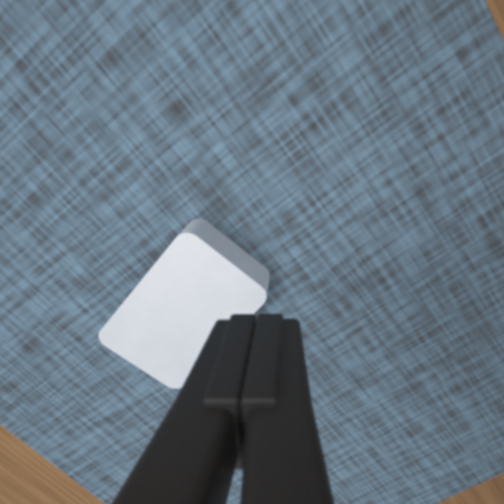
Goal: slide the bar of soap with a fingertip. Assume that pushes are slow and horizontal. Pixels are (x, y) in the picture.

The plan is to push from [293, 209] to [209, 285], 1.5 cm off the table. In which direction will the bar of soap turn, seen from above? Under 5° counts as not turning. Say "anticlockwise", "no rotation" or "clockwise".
no rotation
